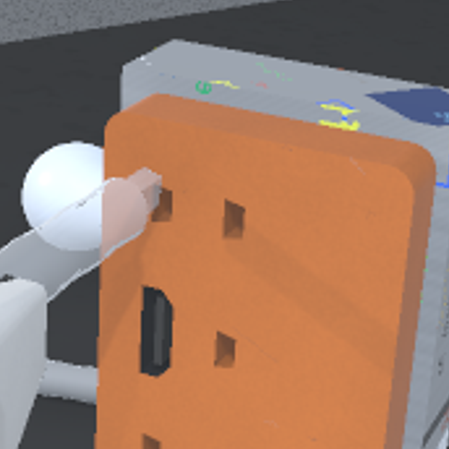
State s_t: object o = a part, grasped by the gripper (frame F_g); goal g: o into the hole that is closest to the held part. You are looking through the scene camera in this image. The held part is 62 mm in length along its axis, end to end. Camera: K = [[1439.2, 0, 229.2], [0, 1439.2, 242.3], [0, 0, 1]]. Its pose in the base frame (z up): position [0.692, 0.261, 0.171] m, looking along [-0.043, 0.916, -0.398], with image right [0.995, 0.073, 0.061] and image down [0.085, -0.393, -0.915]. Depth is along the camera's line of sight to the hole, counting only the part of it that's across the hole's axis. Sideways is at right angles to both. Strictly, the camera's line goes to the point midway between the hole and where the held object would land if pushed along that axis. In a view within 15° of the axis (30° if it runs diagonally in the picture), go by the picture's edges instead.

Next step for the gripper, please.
Turn the part 6° counterclockwise, as seen from its back end. Move the part 3 mm down in the image and 3 mm farther from the camera. Then push it straight in.
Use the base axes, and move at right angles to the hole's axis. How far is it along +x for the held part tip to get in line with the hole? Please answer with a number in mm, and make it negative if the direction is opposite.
0
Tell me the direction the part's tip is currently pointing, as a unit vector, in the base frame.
[0.34, 0.94, 0.00]
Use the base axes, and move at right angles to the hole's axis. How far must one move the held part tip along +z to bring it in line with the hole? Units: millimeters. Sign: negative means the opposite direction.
-4
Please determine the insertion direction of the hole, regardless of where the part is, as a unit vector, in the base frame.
[0.34, 0.94, 0.00]
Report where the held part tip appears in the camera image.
(151, 187)
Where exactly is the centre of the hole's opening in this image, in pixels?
(162, 204)
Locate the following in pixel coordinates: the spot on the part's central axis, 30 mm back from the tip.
(41, 263)
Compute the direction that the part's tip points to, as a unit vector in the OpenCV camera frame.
[0.40, -0.34, 0.85]
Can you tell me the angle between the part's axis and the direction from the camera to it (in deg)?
33°
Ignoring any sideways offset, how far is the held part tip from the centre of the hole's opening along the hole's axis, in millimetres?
4 mm
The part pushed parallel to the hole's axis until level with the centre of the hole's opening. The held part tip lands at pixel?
(163, 179)
